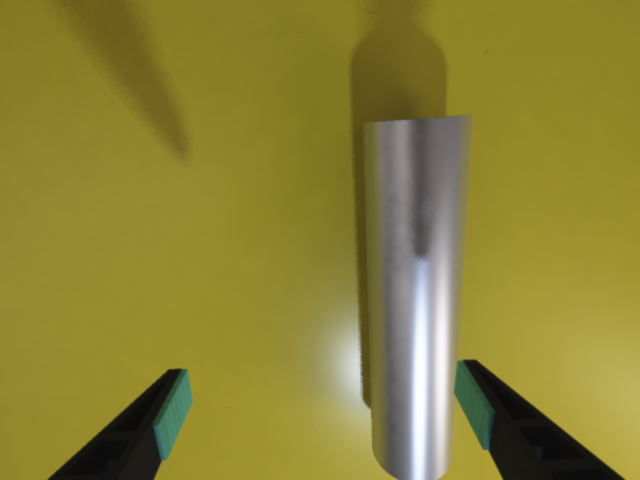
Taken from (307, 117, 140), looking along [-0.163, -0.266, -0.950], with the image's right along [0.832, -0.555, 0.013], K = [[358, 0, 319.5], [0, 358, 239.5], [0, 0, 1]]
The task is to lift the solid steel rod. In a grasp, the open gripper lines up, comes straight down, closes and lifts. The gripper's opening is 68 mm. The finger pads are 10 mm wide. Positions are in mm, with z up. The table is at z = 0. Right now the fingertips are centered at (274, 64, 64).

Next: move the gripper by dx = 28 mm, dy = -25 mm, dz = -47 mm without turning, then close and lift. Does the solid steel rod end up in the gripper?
Yes
